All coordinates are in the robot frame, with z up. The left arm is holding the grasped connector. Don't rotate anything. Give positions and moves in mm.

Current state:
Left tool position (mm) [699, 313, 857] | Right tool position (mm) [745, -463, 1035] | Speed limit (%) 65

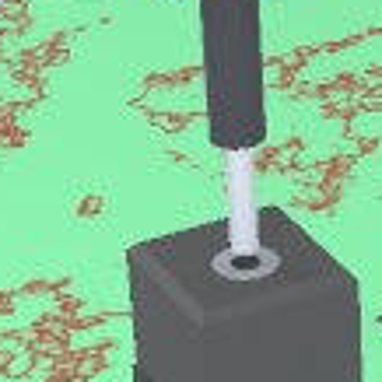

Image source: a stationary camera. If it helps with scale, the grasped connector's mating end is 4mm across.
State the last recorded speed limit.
65%
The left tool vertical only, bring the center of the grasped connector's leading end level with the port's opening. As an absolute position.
[699, 313, 855]
